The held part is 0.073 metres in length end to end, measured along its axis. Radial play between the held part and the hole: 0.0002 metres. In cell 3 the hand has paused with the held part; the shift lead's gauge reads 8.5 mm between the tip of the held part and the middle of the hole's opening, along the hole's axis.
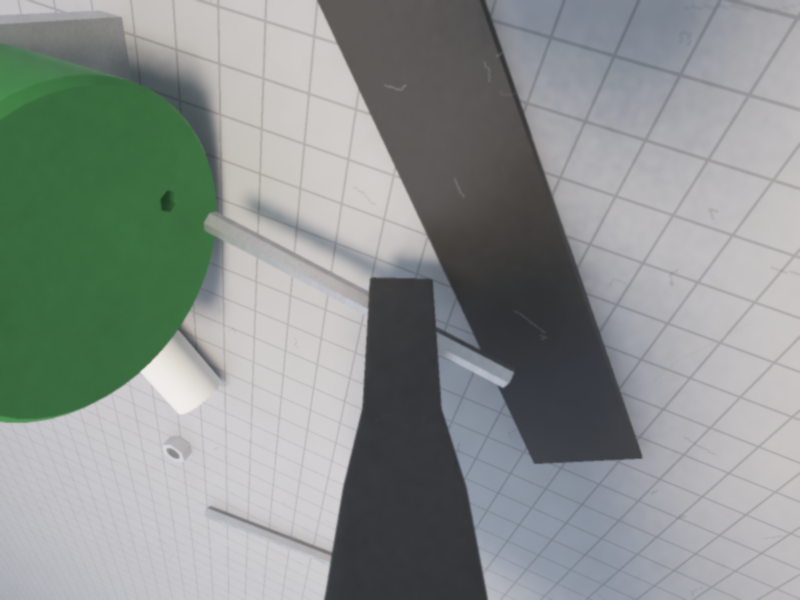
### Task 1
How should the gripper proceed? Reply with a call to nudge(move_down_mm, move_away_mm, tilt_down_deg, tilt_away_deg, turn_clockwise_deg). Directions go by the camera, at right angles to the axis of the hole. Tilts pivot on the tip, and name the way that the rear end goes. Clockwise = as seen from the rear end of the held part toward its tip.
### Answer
nudge(-1.0, -3.2, -8, -6, 15)
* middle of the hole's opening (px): (168, 201)
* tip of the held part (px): (209, 220)
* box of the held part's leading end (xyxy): [202, 211, 215, 229]
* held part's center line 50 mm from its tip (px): (411, 326)
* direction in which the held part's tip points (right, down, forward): [-0.89, -0.46, 0.05]
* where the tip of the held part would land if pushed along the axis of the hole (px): (176, 208)
